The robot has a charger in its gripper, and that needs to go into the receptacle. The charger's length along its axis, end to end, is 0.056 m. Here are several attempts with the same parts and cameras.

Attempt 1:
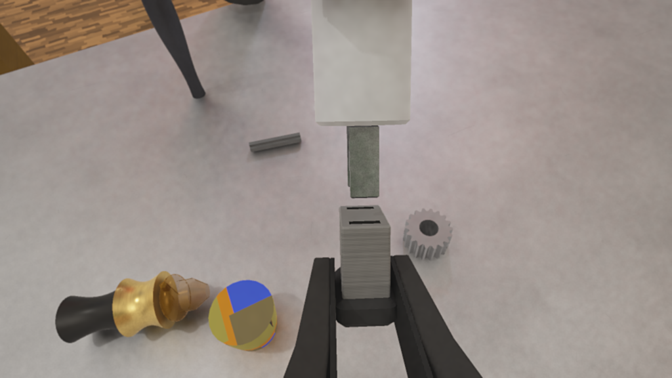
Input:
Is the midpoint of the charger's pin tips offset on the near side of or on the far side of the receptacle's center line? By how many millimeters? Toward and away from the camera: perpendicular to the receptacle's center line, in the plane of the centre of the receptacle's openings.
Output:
0 mm

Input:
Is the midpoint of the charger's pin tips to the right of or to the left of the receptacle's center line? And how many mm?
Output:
0 mm

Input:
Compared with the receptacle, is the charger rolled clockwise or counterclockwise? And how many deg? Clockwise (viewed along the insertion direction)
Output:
0 degrees
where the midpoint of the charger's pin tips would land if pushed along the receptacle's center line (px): (362, 214)
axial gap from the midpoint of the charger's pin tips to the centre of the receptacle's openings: 6 mm

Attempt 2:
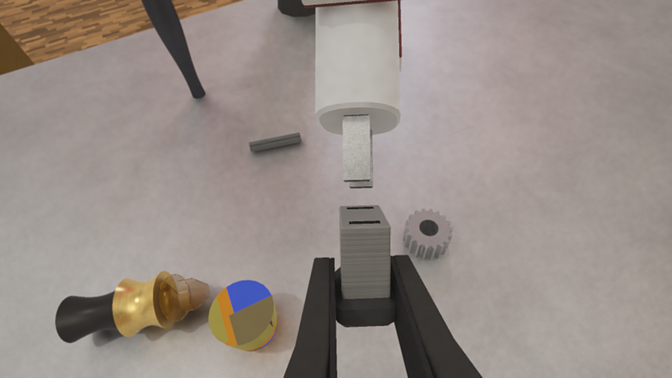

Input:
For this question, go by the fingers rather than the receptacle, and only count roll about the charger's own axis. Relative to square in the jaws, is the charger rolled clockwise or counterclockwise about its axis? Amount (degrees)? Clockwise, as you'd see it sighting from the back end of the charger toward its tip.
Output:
0 degrees

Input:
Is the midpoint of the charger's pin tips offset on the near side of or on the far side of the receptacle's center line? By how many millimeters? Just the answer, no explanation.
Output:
far side, 3 mm

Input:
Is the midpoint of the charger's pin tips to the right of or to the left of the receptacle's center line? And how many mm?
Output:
left, 1 mm

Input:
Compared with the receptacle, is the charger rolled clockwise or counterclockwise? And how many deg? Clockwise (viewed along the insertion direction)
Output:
clockwise, 9 degrees
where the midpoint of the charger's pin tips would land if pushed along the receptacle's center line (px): (359, 211)
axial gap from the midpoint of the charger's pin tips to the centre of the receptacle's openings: 7 mm

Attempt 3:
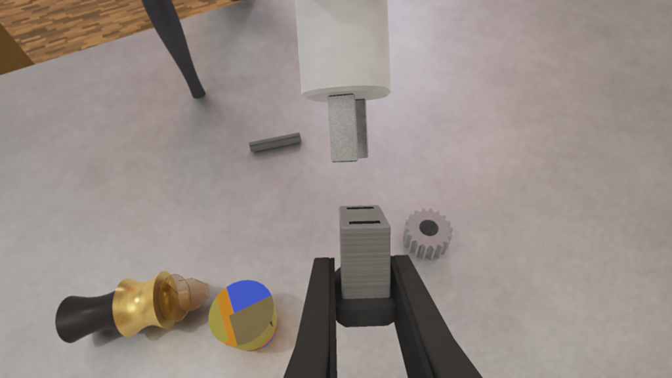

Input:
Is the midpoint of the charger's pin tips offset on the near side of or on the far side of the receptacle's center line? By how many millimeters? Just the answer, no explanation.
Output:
far side, 8 mm

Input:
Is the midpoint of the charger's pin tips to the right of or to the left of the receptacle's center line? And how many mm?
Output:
left, 3 mm

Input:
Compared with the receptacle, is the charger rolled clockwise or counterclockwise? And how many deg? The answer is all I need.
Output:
clockwise, 17 degrees
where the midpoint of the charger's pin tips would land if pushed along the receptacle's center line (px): (352, 206)
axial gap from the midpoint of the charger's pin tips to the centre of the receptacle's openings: 12 mm

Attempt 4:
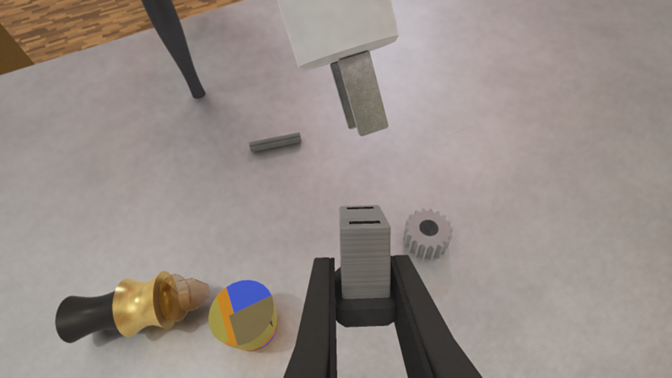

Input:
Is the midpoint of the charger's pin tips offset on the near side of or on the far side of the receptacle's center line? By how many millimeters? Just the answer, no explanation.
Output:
near side, 2 mm

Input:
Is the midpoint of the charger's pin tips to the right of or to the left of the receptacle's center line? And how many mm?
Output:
right, 1 mm

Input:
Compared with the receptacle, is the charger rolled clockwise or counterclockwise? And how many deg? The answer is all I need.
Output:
counterclockwise, 7 degrees
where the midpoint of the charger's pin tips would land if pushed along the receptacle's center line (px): (367, 216)
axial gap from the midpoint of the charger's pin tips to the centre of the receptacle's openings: 21 mm

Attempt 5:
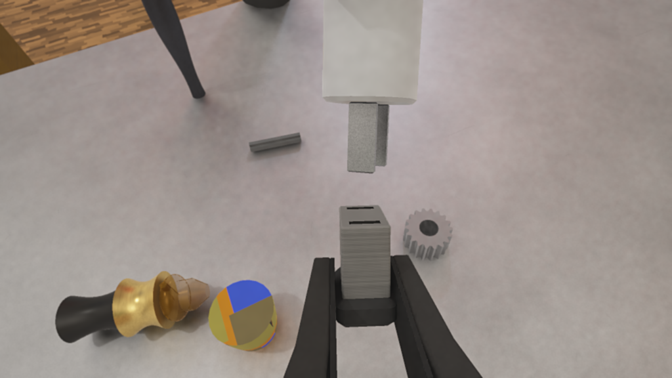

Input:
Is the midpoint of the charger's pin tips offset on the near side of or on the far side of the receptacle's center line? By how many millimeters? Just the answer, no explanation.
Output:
far side, 4 mm

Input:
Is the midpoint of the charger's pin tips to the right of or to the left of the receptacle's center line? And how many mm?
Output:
right, 2 mm

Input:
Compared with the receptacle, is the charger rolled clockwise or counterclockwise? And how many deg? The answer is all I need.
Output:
clockwise, 21 degrees
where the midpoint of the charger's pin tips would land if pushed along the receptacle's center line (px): (368, 210)
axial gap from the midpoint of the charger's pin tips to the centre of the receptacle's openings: 11 mm
